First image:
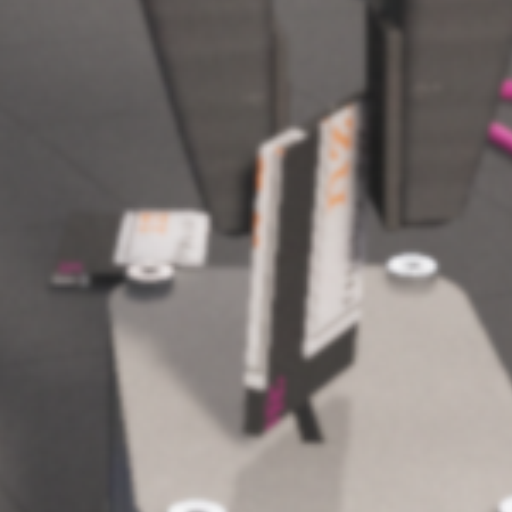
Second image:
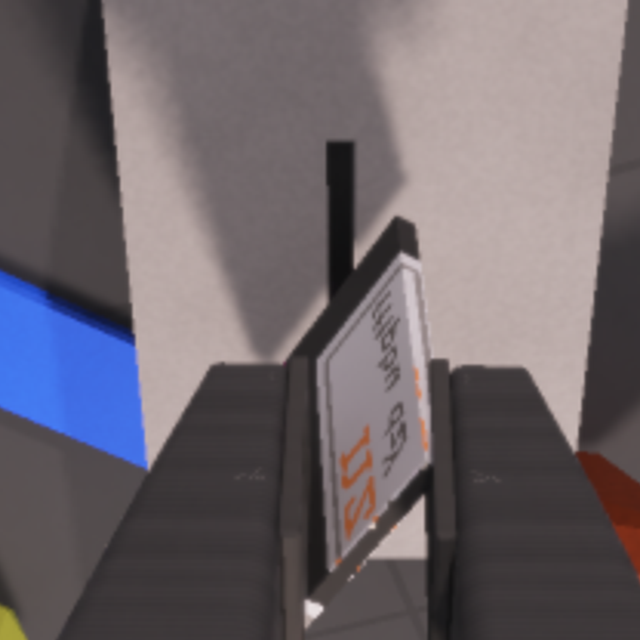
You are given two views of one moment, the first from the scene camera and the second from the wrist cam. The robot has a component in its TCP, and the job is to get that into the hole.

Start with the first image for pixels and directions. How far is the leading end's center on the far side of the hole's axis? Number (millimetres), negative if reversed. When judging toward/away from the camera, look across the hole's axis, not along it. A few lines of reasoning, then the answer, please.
The first image: leading end at [300, 399], hole at [300, 400]
The second image: leading end at [335, 310], hole at [340, 255]
Let g be the gap along the axis, d the offset away from the first image's camera, and s the offset to the right in the first image
s ≈ 0.0 mm
In the first image it looks 0.1 mm out along the axis: 0.92 g + 0.38 d = 0.1
In the second image it looks 5.0 mm out along the axis: 0.58 g - 0.81 d + 0.12 s = 5.0
Solving: g = 2.1 mm, d = -4.7 mm
So: -4.7
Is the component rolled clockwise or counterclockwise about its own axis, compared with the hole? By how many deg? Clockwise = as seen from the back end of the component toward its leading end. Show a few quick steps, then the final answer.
Across its leading end, its midline runs from [291, 396] to [309, 401]
Matched to the hole, that would run from [290, 398] to [310, 399]
So it's rolled about 32° clockwise
So: 32 degrees clockwise
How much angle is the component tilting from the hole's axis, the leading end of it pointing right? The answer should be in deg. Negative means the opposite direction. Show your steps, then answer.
Leading end at [300, 399]
30 mm back along its center line: [321, 136]
If it were straight, that would be at [309, 134]
The difference has a component of 11.2 px right
At about 9.73 px/mm, that's 11.2 / 9.73 = 1.2 mm
Its back end leans asin(1.2 / 30) = 2° that way, so its leading end points left
So: -2
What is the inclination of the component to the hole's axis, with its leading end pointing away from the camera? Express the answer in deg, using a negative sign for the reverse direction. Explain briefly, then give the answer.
If it were straight, the component would be seen about 68° from end-on
It's seen about 66° from end-on
Its back end leans 68 - 66 = 2° towards the camera, so its leading end points away from the camera
So: 2
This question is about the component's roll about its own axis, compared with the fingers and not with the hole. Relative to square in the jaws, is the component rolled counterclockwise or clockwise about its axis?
clockwise
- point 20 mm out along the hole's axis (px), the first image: [306, 229]
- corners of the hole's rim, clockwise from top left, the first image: [276, 360], [298, 360], [325, 443], [301, 444]
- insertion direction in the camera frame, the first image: [0.04, 0.92, 0.40]
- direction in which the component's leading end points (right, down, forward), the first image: [0.01, 0.91, 0.42]
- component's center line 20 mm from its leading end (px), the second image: [345, 457]
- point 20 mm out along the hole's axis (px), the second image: [344, 395]
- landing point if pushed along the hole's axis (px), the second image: [334, 296]
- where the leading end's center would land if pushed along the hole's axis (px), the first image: [299, 416]
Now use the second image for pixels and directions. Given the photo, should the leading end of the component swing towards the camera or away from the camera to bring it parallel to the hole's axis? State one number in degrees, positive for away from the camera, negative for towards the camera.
1
